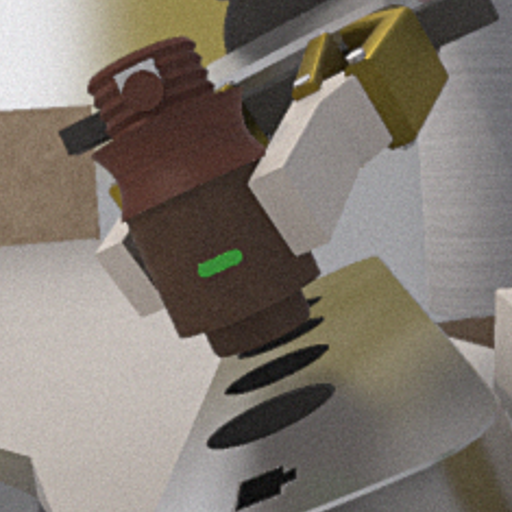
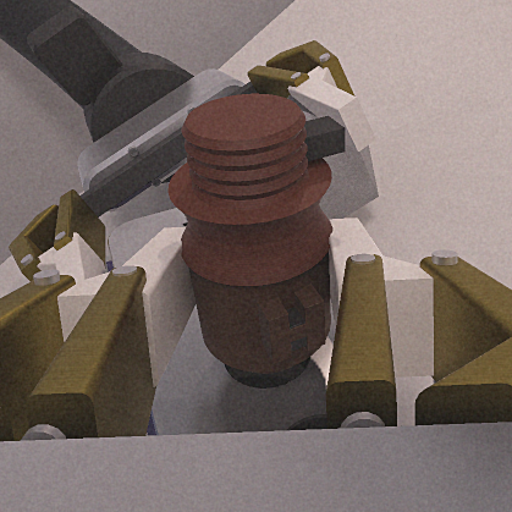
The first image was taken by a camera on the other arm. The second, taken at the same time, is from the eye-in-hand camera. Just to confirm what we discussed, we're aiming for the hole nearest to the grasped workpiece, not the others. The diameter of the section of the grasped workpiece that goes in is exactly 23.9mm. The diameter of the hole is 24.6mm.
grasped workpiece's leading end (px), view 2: (268, 340)
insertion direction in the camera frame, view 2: [0.07, 0.86, 0.51]
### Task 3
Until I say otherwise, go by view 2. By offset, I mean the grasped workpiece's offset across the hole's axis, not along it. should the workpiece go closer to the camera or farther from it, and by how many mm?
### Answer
farther from the camera, 3 mm
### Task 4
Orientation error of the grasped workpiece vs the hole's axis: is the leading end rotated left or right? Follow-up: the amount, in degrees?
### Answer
0°
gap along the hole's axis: 8 mm
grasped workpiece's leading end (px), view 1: (264, 335)
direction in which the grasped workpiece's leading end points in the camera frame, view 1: [0.42, 0.91, 0.04]
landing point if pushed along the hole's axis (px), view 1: (277, 365)
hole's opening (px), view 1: (276, 369)
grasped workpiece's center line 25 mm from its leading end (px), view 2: (260, 270)
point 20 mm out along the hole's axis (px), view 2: (261, 299)
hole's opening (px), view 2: (267, 351)
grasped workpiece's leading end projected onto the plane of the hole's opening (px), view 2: (270, 359)
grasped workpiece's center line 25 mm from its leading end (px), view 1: (217, 234)
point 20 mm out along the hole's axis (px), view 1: (239, 287)
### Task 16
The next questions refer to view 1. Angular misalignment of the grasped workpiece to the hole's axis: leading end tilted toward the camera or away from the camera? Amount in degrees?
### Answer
0°
